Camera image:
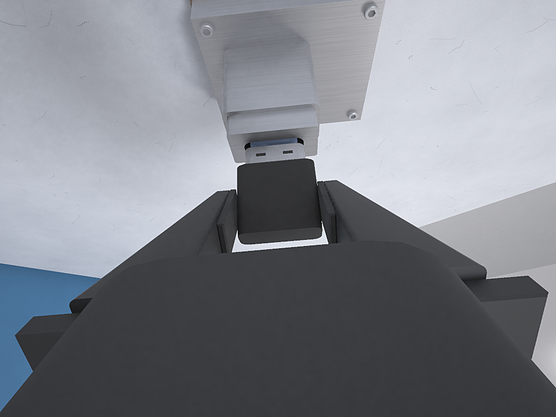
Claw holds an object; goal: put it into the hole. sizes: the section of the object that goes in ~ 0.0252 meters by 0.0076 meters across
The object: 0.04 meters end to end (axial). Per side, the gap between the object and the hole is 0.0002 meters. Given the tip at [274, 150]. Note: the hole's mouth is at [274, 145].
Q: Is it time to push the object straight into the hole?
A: Yes. It's lined up and straight, so slide it straight in.
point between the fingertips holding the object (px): [277, 199]
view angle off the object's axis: 53°
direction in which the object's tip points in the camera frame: [-0.06, -0.89, 0.46]
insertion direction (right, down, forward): [-0.06, -0.89, 0.46]
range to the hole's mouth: 14.6 cm
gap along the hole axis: 2.3 mm
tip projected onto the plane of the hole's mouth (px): [274, 145]
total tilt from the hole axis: 0°
